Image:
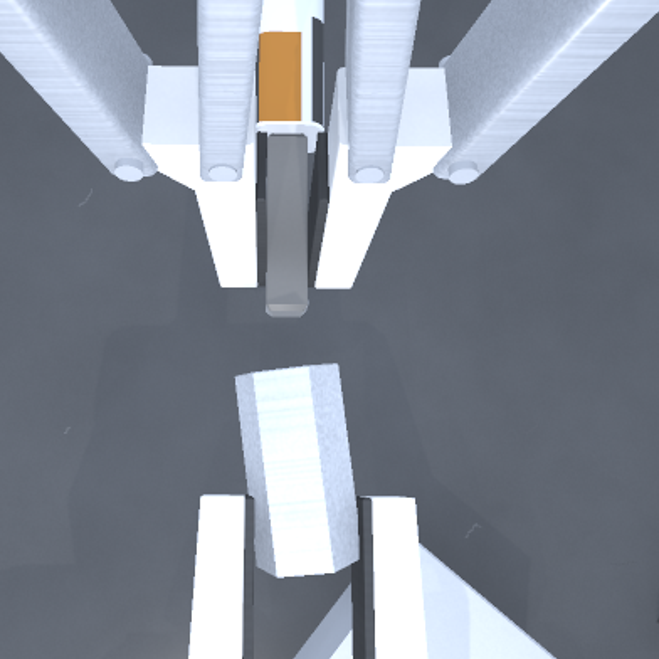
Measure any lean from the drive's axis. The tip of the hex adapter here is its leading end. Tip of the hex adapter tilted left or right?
Left

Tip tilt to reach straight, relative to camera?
4° away from the camera.

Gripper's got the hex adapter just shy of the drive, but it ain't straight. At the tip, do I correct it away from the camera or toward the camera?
Away

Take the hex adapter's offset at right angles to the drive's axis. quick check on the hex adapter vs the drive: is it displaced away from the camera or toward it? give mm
toward the camera, 10 mm

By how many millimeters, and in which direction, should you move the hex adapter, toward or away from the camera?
10 mm away from the camera

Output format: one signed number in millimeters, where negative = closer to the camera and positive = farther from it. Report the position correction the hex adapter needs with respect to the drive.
10
